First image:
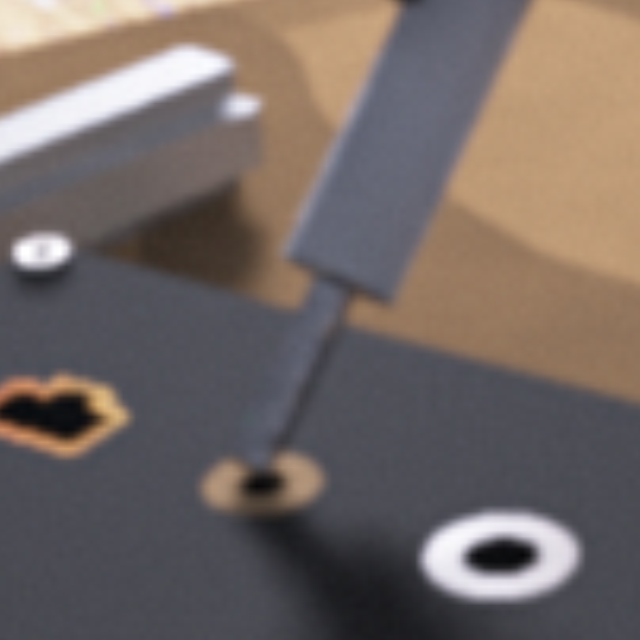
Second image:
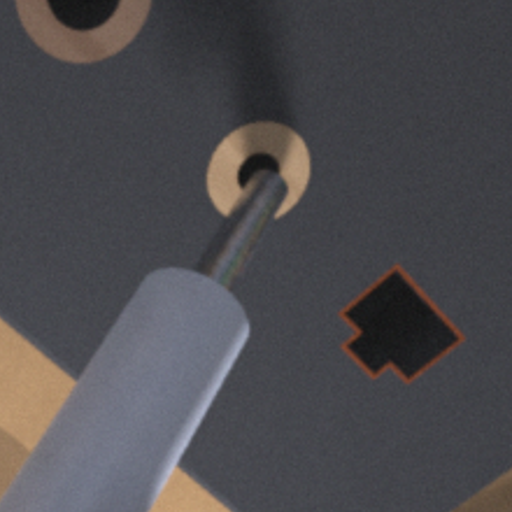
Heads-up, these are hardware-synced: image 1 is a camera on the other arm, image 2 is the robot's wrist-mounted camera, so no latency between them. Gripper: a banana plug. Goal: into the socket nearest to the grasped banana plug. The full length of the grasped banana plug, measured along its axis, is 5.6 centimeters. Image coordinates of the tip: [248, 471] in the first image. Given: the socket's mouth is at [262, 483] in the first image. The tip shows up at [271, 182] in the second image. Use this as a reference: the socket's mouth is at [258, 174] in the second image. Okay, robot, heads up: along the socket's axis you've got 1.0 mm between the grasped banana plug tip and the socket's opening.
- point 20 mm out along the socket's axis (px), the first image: [246, 274]
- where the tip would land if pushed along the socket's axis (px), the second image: [268, 179]
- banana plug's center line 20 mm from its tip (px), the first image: [347, 259]
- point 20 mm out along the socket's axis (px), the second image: [318, 243]
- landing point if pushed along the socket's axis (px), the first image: [249, 481]
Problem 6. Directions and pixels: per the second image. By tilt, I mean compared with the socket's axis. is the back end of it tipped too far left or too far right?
left
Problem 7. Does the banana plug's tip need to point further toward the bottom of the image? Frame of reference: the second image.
Yes
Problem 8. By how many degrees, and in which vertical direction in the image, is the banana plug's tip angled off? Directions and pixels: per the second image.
25.6° up
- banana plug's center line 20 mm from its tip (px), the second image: [183, 328]
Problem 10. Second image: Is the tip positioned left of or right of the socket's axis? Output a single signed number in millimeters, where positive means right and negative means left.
+1.1
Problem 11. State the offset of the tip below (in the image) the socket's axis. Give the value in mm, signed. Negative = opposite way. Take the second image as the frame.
+0.6
